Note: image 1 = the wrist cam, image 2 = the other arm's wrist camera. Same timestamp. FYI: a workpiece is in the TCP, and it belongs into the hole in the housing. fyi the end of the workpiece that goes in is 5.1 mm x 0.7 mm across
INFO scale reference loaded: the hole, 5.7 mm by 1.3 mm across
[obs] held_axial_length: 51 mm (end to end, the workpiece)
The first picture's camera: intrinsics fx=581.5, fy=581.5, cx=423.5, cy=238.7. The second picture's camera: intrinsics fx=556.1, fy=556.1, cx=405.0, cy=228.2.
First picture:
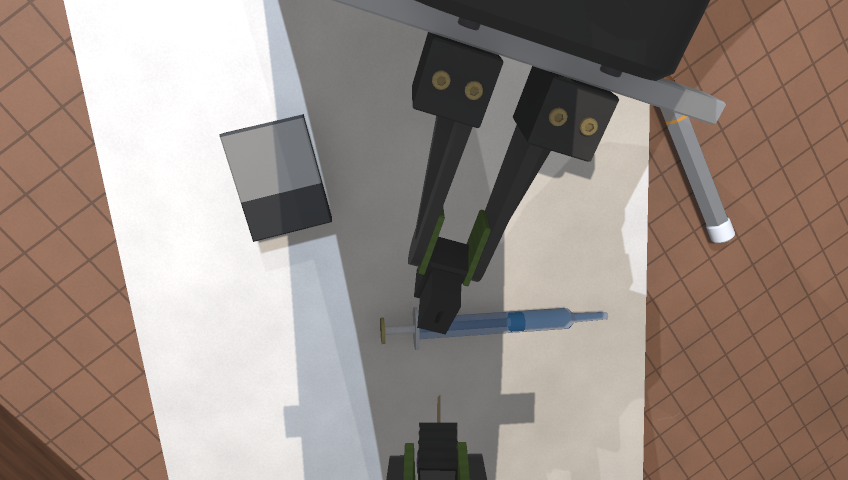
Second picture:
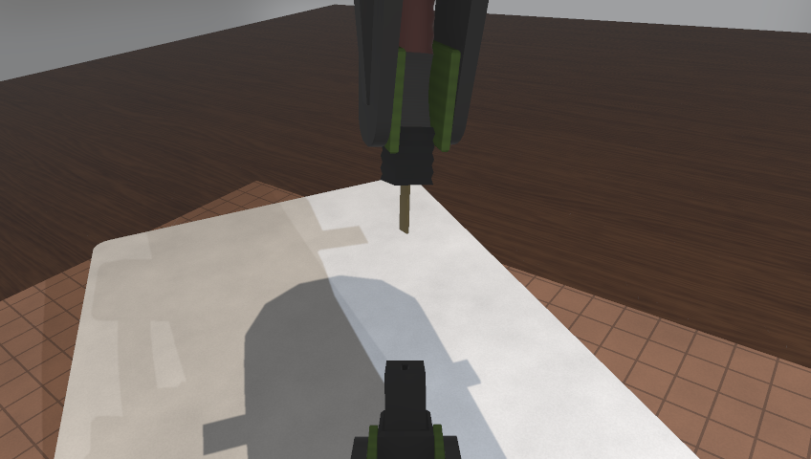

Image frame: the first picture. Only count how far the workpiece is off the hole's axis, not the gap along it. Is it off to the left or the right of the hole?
right

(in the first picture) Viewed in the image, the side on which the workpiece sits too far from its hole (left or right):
Right

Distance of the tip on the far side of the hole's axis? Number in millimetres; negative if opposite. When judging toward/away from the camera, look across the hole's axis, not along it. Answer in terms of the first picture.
-4.9

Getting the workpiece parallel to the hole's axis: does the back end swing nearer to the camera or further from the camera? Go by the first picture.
further

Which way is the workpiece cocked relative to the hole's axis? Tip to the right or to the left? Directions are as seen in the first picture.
left

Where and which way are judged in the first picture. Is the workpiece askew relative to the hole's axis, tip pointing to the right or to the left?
left
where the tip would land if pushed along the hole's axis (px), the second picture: (405, 372)
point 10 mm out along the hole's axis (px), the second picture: (404, 320)
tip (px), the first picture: (438, 402)
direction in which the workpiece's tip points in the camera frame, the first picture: [0.03, -0.50, 0.86]
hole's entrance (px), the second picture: (405, 366)
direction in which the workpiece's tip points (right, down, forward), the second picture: [-0.03, 0.98, 0.20]
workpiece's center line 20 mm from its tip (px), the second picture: (407, 133)
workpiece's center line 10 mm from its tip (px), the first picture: (438, 437)

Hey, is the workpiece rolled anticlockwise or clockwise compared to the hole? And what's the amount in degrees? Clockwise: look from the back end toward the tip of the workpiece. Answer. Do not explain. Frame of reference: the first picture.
19.3° anticlockwise
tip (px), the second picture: (404, 231)
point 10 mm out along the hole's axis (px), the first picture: (436, 347)
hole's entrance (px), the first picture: (438, 317)
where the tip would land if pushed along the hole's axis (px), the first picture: (443, 306)
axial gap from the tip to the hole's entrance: 29.0 mm

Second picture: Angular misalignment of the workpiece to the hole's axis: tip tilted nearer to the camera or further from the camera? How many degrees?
13.0° further

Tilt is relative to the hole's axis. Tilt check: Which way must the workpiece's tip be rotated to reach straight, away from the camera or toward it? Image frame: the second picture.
The tip must be rotated 13.0° toward the camera.

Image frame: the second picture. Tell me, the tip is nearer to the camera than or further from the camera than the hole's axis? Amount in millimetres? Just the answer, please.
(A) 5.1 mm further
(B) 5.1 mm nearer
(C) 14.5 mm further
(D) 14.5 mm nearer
B

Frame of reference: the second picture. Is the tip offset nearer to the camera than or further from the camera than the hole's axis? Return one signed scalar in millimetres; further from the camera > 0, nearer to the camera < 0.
-5.1
